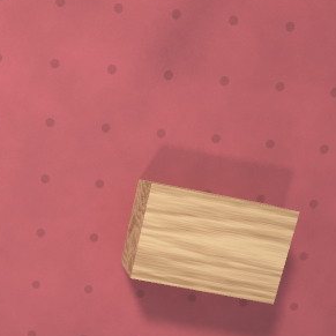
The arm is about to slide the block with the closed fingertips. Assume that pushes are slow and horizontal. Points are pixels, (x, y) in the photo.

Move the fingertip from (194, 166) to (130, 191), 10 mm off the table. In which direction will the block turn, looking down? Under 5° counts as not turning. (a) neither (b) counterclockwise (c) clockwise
b
